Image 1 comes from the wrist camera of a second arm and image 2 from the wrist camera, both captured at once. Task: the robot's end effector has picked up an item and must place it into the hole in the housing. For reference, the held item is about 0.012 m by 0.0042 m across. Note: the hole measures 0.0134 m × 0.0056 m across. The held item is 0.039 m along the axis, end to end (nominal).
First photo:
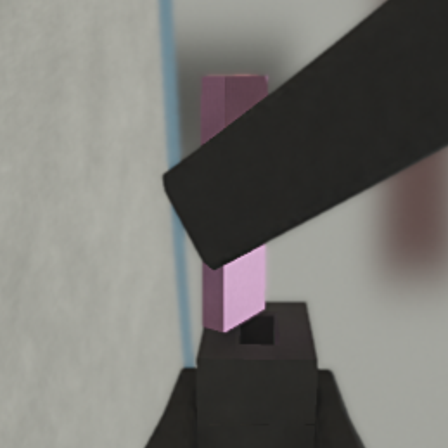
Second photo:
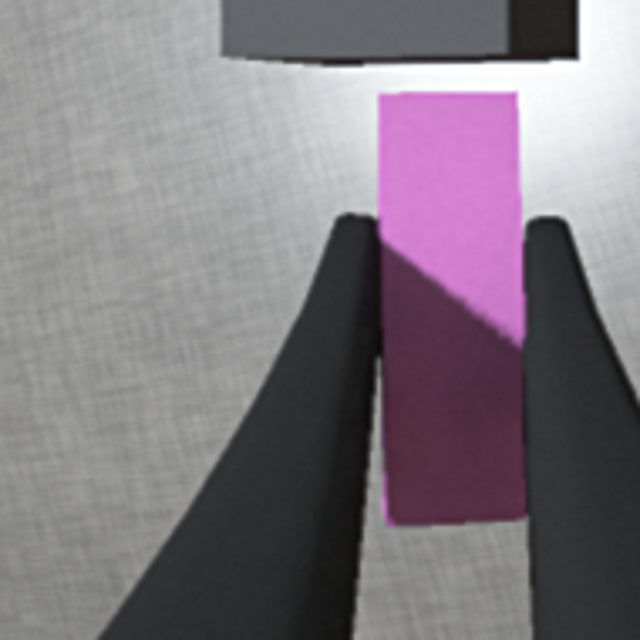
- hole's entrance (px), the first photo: (257,326)
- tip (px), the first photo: (234,317)
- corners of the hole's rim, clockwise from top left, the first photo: (241,312), (273,312), (275,343), (239,342)
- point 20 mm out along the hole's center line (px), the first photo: (259,209)
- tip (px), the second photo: (447,91)
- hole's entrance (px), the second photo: (404,61)
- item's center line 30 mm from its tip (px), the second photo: (452,428)
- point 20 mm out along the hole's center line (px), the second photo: (403,293)
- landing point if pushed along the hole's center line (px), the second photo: (447,62)
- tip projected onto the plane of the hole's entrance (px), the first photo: (234,331)
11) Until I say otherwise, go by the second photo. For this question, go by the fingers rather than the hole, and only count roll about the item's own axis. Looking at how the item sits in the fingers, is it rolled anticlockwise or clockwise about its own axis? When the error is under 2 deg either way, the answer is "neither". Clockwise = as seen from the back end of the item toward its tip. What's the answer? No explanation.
clockwise
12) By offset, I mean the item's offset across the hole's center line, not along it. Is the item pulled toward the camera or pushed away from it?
pushed
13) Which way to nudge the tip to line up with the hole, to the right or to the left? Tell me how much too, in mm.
left, 4 mm
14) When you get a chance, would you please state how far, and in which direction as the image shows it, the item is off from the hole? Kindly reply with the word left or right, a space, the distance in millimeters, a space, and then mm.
right 4 mm
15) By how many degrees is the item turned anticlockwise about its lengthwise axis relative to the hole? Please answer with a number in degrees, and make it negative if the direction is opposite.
-31
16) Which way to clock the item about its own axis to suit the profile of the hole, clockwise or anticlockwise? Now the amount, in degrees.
anticlockwise, 31 deg
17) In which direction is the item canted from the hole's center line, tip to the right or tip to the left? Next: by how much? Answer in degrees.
left, 1 deg
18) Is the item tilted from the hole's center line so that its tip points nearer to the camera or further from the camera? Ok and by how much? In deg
further, 1 deg
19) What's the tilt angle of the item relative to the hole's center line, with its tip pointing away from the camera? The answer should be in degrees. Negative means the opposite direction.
1
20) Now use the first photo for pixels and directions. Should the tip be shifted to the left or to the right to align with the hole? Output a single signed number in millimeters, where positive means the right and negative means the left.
4
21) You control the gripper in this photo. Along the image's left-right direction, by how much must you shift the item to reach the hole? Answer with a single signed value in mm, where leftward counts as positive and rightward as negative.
-4 mm
